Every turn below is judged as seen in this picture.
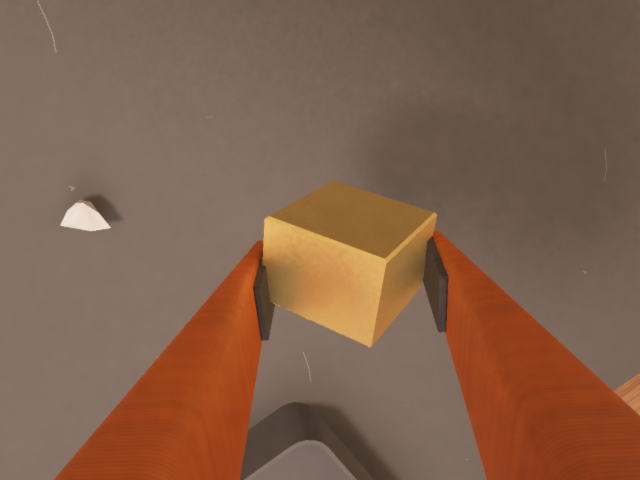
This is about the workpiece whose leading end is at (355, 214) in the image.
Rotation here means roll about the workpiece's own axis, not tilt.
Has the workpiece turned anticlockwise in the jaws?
no
